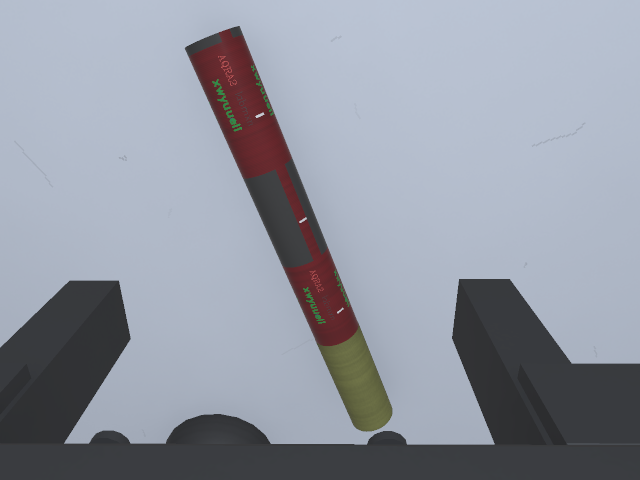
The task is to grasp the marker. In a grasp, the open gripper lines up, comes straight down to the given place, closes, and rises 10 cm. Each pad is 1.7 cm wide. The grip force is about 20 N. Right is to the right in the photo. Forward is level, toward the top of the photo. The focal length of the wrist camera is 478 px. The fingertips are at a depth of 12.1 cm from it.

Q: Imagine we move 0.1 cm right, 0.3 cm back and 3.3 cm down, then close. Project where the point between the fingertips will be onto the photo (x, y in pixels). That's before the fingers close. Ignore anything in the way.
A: (300, 261)

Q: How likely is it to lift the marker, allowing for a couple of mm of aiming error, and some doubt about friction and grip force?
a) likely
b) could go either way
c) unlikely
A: b

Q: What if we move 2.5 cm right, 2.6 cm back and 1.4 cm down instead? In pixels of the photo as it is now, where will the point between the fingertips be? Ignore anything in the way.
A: (377, 359)
